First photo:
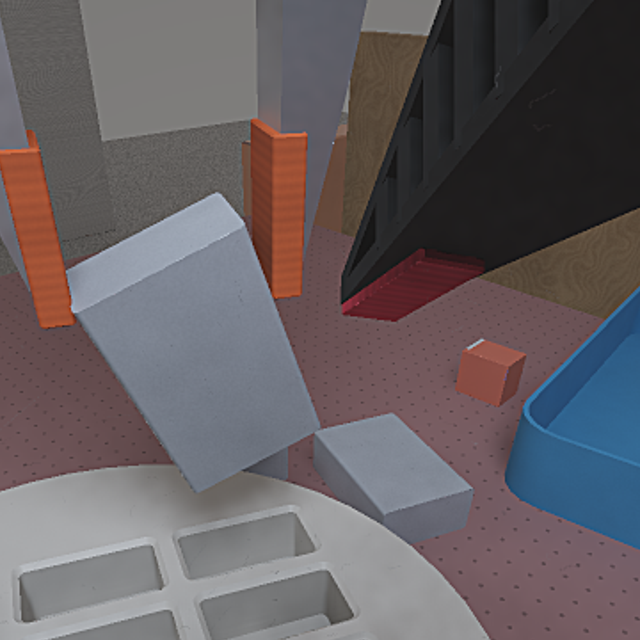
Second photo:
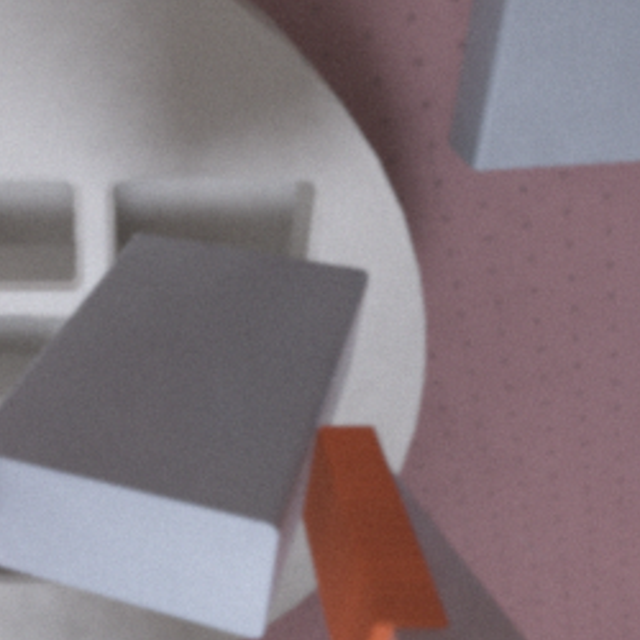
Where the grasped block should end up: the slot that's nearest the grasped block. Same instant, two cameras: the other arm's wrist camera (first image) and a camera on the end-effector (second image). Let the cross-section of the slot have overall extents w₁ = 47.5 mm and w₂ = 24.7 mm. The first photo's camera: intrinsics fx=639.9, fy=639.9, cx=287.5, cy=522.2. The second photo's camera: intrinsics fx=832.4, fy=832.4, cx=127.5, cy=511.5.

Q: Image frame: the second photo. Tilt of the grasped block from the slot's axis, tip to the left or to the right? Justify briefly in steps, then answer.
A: Tip at (242, 305)
50 mm back along its center line: (158, 459)
If it were straight, that would be at (275, 450)
The difference has a component of 117.2 px to the left
At about 6.44 px/mm, that's 117.2 / 6.44 = 18.2 mm
Its tail end leans asin(18.2 / 50) = 21° that way, so its tip points to the right
Final answer: Right

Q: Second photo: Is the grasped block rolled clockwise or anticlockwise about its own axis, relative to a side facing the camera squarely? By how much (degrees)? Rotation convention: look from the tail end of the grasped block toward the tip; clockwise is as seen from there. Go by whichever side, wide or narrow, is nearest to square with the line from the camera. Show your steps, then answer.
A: Across its tip, its midline runs from (133, 286) to (359, 326)
Square to the camera, that would run from (140, 249) to (344, 360)
So it's rolled about 21° anticlockwise
Final answer: 21° anticlockwise

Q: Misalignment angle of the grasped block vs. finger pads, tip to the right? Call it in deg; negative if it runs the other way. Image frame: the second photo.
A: +21

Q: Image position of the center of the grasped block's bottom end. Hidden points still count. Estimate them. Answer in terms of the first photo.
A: (247, 439)

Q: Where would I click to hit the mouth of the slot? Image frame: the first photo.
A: (246, 540)

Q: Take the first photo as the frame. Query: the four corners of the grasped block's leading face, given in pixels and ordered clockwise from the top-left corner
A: (176, 450), (296, 388), (322, 428), (194, 495)

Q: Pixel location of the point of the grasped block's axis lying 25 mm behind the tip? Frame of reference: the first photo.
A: (218, 384)

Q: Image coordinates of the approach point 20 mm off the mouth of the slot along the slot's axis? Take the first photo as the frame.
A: (244, 498)

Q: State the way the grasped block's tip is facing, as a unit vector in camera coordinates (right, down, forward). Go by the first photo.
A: [0.30, 0.58, 0.76]

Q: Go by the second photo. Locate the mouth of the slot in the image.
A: (212, 236)

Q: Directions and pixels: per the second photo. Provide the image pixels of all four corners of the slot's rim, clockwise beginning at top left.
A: (113, 183), (319, 183), (304, 285), (114, 284)

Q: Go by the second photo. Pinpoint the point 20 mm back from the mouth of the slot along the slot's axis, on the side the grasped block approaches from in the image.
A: (219, 270)

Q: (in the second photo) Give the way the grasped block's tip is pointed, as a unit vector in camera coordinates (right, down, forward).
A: [0.36, -0.66, 0.66]

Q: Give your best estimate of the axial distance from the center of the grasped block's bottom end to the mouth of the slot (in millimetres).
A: 42.3

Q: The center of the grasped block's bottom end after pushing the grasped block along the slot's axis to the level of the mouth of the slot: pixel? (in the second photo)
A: (224, 226)

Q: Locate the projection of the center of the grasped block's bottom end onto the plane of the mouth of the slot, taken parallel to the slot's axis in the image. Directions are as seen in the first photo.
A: (251, 534)
